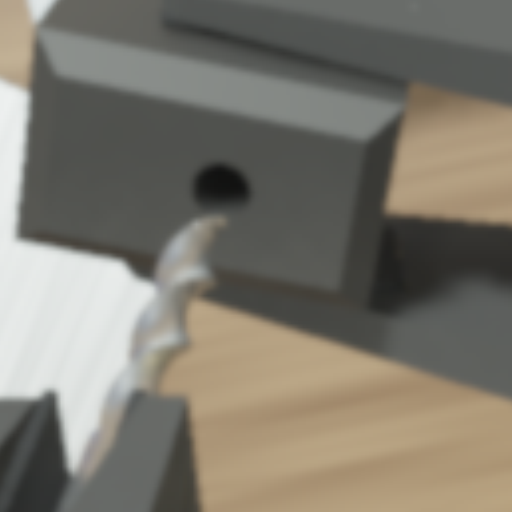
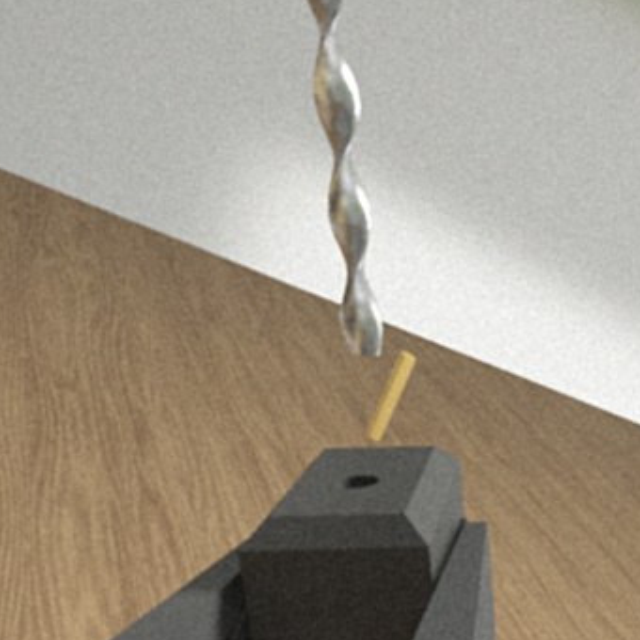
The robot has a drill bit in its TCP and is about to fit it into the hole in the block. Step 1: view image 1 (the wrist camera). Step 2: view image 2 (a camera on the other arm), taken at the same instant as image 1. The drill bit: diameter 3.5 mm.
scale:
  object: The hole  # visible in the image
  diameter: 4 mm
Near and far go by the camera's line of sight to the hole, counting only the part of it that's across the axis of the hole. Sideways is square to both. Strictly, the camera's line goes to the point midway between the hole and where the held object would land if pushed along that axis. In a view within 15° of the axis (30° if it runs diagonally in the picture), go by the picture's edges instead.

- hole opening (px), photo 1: (221, 190)
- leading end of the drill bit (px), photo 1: (202, 233)
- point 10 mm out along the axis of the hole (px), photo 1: (199, 249)
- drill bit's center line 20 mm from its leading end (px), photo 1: (147, 379)
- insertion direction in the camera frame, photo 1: [-0.02, -0.50, 0.87]
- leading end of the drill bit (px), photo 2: (364, 353)
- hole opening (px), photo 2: (357, 481)
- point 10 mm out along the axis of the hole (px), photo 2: (344, 373)
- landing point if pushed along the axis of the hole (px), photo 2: (378, 481)
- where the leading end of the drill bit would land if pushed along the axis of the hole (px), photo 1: (228, 164)

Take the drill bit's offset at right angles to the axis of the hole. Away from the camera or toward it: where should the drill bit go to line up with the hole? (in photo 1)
Away from it

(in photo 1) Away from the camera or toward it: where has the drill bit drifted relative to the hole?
Toward it
